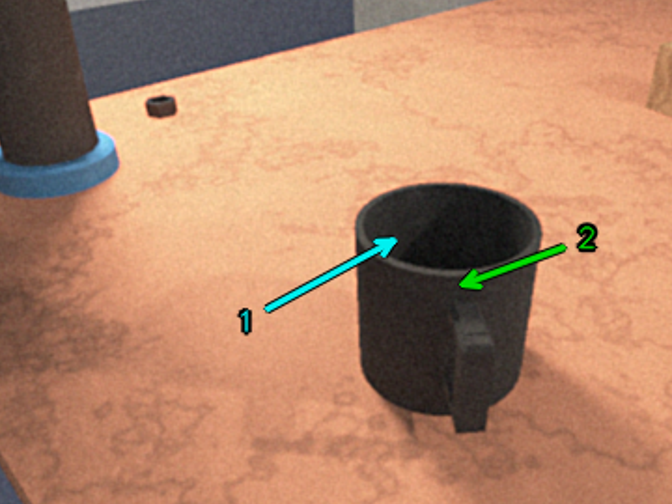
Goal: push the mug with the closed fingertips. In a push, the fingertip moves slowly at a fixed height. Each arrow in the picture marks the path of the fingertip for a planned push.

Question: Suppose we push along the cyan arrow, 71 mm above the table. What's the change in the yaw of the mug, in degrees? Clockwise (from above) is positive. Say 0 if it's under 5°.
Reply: 11
